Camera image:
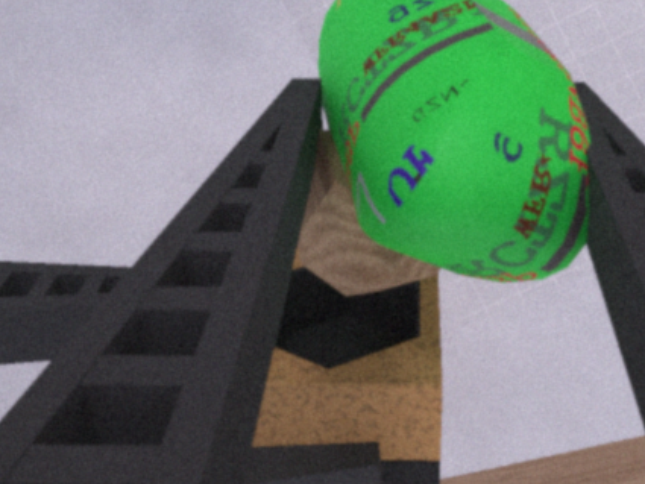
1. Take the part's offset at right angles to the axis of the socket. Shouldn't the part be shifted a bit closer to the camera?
No
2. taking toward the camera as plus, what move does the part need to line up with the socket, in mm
-7 mm
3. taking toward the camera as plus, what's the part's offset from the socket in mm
+7 mm
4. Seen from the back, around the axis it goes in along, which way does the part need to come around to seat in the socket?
Clockwise
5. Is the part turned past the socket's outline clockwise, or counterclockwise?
counterclockwise
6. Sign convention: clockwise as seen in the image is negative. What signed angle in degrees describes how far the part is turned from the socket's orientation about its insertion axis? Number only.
18
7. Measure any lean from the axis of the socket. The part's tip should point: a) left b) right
b
